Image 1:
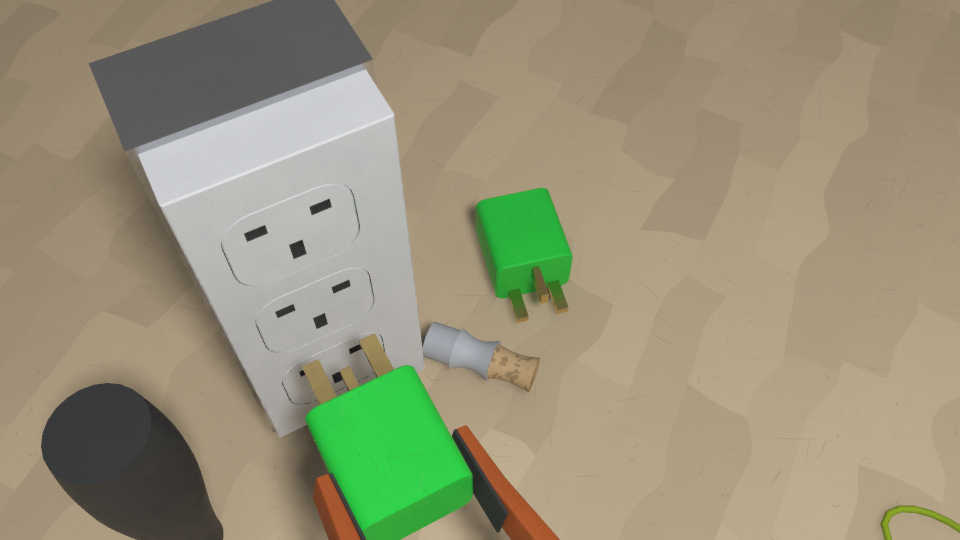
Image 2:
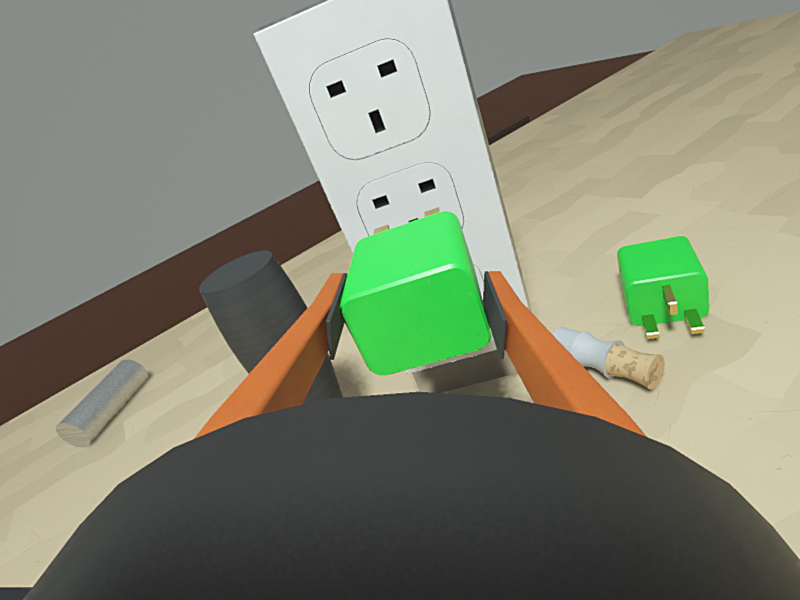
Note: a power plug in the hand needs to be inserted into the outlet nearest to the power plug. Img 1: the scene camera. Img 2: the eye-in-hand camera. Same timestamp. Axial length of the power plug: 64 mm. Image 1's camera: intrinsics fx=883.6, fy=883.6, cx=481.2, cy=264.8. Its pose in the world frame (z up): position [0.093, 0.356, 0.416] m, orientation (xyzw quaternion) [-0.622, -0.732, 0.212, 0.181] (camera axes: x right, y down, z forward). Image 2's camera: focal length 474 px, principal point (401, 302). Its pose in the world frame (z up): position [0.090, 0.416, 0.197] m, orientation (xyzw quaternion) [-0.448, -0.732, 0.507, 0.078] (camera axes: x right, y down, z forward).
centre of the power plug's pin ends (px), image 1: (342, 363)
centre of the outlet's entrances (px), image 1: (317, 311)
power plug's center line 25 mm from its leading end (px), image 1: (370, 419)
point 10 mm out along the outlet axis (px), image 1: (327, 332)
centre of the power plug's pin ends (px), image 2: (415, 241)
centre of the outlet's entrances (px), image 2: (410, 213)
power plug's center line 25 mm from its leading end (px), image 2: (415, 268)
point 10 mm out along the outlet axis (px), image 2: (410, 221)
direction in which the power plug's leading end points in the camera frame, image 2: [0.02, -0.51, 0.86]
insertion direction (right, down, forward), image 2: [0.02, -0.51, 0.86]
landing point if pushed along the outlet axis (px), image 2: (415, 223)
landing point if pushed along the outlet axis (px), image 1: (320, 318)
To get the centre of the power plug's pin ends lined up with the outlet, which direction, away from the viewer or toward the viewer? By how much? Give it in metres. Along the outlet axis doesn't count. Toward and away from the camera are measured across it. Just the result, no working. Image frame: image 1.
toward, 0.0054 m
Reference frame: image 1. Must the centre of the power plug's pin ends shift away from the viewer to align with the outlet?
no
